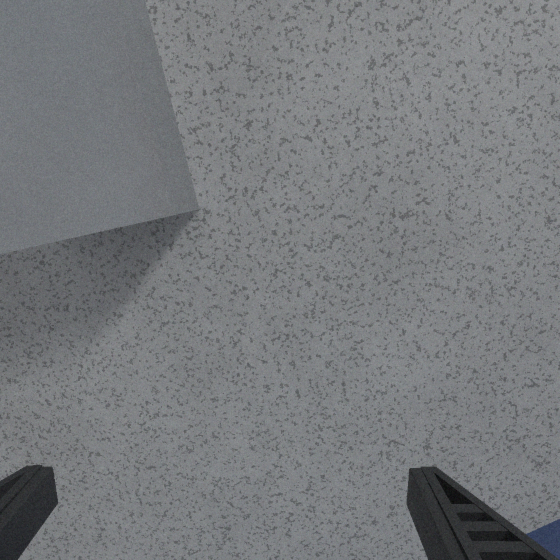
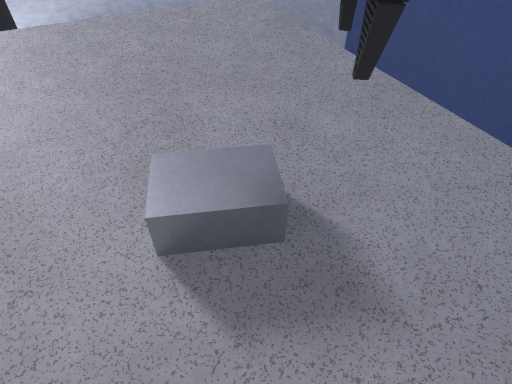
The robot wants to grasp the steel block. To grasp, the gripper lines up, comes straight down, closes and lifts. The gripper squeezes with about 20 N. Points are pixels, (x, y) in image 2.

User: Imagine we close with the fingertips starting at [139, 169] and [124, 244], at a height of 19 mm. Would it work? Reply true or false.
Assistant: false
